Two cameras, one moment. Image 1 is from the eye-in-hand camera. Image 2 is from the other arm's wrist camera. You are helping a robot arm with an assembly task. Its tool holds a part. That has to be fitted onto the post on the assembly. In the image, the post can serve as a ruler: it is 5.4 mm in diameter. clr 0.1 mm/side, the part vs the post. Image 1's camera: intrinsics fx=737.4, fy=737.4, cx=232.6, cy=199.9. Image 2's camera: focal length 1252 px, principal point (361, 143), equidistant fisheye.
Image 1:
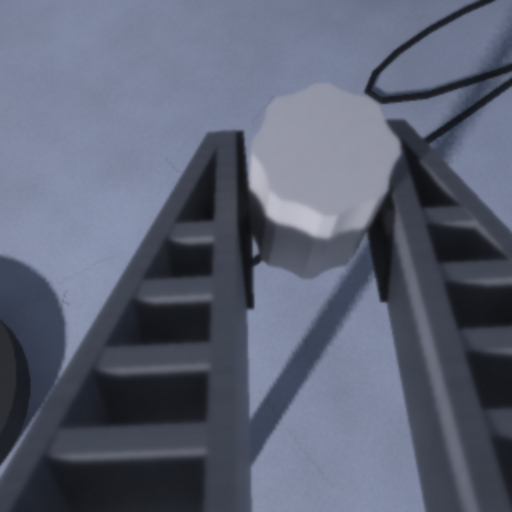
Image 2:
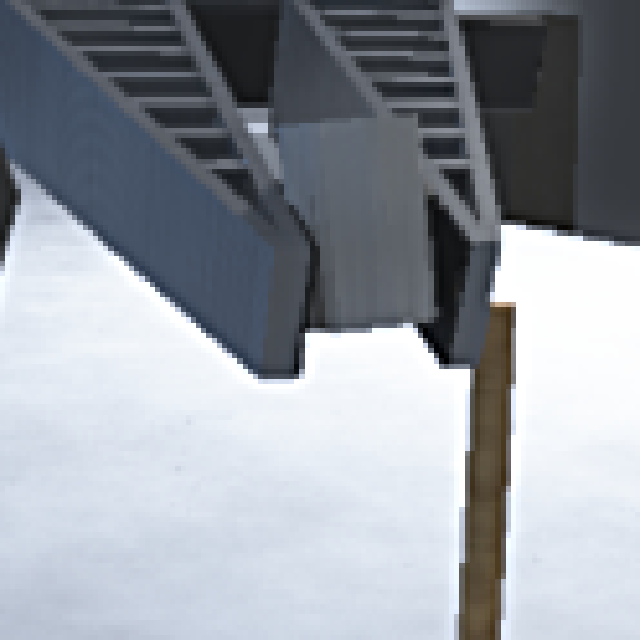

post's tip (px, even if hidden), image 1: (144, 324)
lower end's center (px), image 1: (304, 223)
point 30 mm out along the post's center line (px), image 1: (78, 205)
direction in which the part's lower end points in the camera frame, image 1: [-0.01, 0.39, 0.92]
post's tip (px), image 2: (495, 302)
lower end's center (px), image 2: (367, 322)
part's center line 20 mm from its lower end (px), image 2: (348, 127)
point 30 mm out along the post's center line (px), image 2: (502, 44)
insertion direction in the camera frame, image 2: [-0.02, 1.00, 0.06]
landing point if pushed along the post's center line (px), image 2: (367, 332)
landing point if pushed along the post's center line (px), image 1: (304, 227)
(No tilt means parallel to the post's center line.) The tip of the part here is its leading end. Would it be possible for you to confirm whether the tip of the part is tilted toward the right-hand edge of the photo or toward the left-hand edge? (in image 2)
It is tilted toward the right-hand edge.
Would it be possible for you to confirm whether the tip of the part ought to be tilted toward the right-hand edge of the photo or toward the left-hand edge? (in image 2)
It ought to be tilted toward the left-hand edge.
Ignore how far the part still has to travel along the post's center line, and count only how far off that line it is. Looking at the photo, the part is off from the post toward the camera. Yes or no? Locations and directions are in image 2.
Yes
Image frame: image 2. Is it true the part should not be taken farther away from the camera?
No
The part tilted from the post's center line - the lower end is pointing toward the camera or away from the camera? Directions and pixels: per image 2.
toward
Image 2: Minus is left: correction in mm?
13.7 mm
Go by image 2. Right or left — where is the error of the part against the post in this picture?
Left
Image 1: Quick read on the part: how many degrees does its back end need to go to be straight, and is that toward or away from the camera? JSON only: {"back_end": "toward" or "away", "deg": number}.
{"back_end": "away", "deg": 7}
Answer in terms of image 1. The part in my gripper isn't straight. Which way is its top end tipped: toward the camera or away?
Toward the camera.
